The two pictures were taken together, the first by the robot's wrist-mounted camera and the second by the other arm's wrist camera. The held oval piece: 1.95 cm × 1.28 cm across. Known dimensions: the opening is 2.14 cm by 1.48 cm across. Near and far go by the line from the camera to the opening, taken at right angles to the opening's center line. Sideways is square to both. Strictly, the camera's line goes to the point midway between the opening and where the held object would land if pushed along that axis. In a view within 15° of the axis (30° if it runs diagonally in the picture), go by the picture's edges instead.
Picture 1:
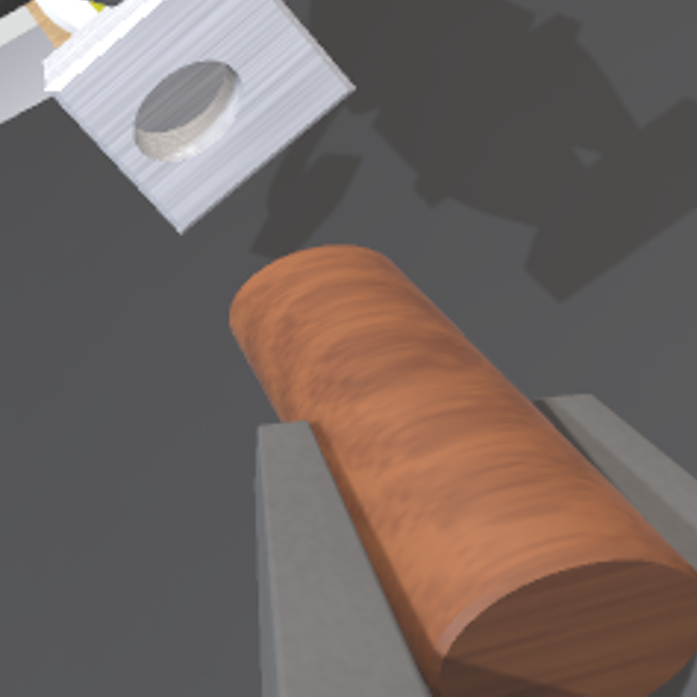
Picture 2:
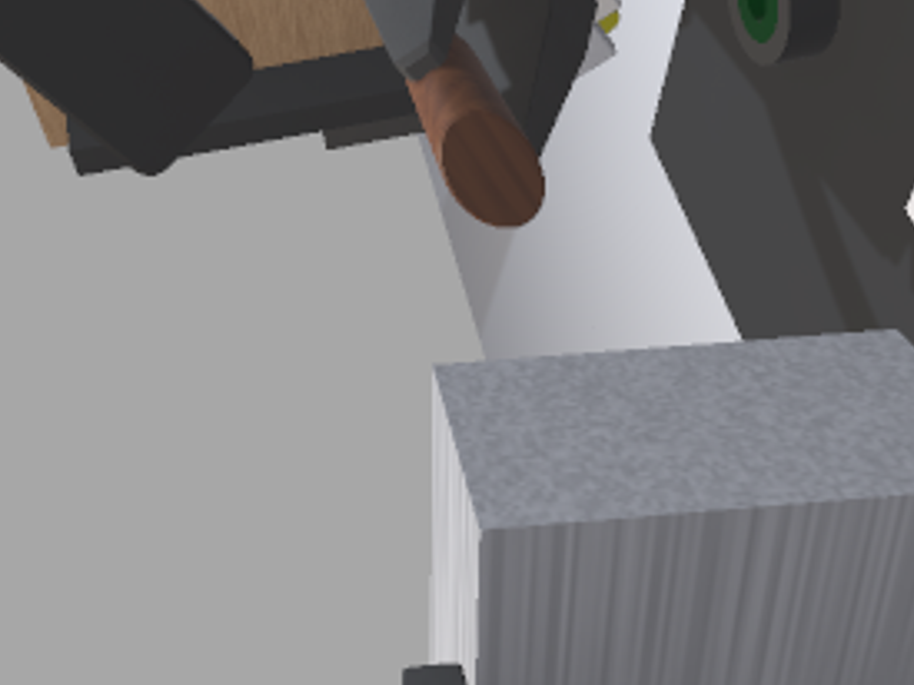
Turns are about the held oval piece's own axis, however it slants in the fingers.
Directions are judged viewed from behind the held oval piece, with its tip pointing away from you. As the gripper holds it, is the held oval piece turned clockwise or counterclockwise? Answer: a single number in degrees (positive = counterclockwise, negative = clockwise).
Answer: +6
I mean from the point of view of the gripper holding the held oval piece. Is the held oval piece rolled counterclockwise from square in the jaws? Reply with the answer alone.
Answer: yes
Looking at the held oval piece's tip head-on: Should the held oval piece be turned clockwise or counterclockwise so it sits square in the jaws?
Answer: counterclockwise
